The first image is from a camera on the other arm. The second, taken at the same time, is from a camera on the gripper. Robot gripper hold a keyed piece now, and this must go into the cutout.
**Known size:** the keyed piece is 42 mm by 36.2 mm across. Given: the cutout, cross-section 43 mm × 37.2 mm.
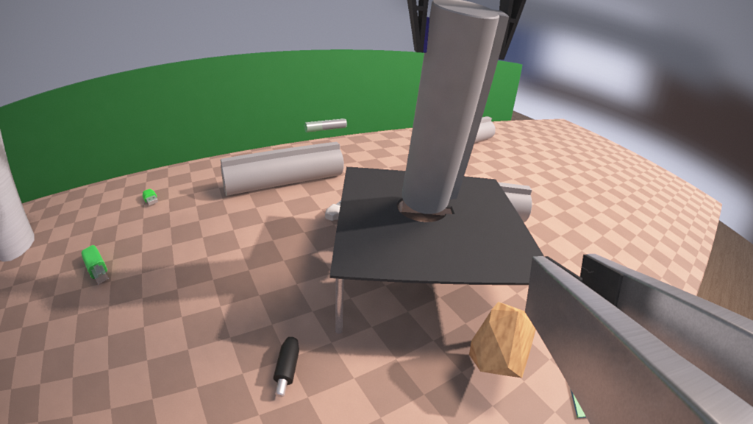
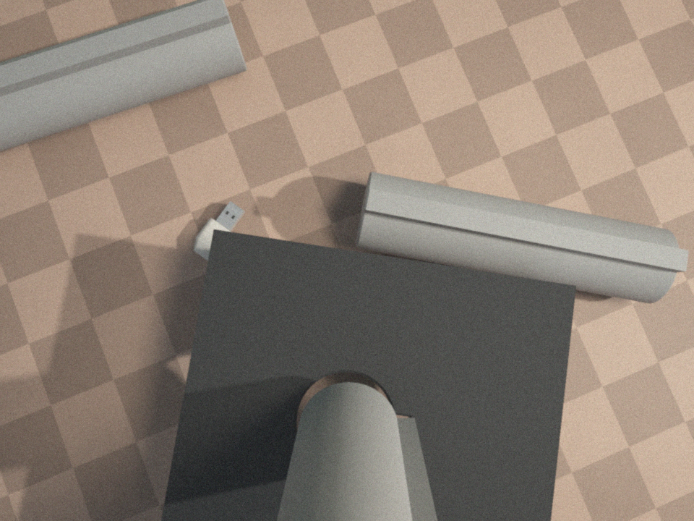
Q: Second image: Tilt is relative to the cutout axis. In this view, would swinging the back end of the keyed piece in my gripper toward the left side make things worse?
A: Yes
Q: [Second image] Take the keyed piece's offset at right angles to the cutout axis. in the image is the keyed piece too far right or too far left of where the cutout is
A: too far right
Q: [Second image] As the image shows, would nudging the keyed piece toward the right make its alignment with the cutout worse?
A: Yes
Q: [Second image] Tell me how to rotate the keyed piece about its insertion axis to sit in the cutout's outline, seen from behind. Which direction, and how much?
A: Clockwise, 9 degrees
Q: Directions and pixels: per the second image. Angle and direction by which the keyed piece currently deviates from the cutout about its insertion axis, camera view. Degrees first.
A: 9° counterclockwise
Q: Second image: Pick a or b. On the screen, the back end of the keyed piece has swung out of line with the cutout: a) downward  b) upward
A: a
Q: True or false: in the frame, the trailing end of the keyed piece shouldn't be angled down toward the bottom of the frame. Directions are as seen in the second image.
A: True
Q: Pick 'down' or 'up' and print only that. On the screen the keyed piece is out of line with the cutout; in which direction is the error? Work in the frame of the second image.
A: down
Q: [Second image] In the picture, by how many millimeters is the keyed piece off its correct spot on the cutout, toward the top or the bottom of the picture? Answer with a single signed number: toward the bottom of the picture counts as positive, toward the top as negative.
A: +0.6 mm
